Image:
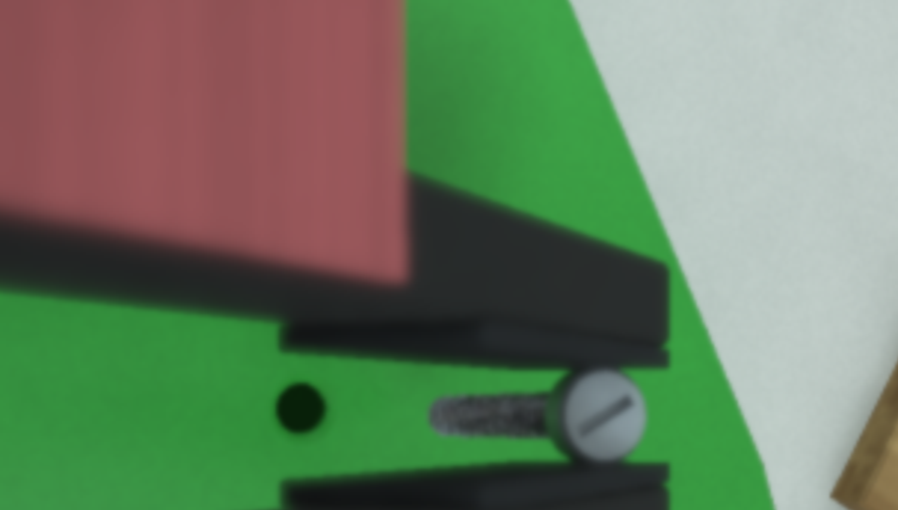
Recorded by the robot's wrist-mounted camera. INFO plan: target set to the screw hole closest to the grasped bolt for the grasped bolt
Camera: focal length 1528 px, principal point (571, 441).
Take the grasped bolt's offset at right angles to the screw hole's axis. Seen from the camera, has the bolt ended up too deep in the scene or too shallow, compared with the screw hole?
Too deep

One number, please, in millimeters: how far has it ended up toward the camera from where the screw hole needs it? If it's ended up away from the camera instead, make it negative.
-10.5 mm

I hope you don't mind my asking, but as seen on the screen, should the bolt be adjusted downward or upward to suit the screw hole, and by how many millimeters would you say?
Downward, 2.7 mm

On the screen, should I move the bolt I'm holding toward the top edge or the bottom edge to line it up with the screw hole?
bottom

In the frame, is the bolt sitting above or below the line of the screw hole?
Above

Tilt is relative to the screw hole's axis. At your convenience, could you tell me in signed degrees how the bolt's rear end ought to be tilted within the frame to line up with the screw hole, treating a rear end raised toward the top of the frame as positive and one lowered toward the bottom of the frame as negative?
-5°
